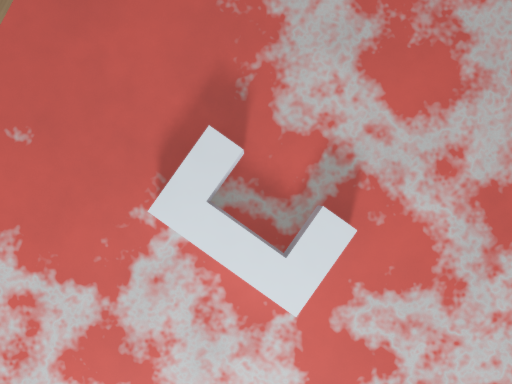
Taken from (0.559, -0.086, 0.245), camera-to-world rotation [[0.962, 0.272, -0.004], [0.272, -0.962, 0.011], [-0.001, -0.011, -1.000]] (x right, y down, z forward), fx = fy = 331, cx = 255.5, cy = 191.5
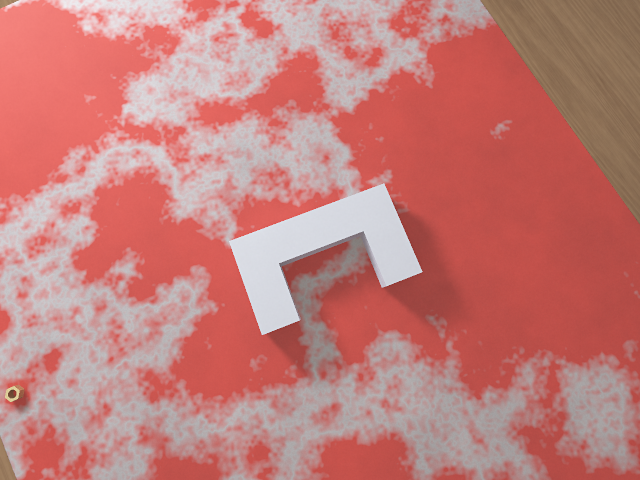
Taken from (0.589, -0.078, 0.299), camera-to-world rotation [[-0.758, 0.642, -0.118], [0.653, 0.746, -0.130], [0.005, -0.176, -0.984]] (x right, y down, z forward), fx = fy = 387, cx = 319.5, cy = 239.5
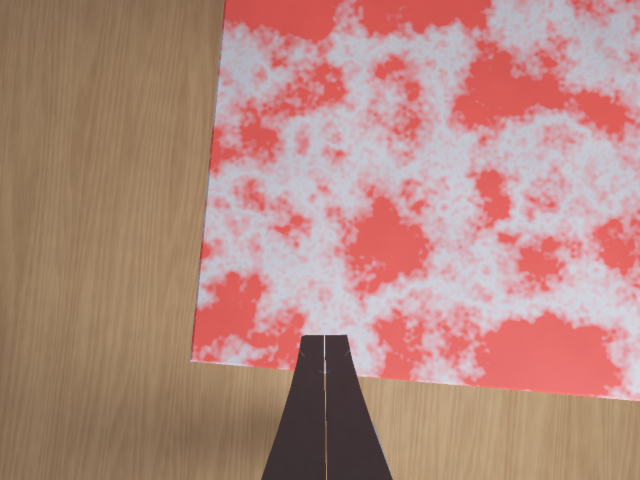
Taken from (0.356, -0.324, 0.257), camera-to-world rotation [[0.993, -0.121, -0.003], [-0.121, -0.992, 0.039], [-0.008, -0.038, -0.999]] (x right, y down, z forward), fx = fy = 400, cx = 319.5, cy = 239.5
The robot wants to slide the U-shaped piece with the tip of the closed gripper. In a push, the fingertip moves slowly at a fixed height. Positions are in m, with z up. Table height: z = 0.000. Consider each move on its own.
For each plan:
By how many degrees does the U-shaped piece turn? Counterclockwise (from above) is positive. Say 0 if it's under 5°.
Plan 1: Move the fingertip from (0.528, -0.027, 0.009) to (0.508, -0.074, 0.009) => 20
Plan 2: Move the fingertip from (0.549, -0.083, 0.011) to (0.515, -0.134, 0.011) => 30
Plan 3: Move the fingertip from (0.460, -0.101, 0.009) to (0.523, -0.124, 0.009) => 13
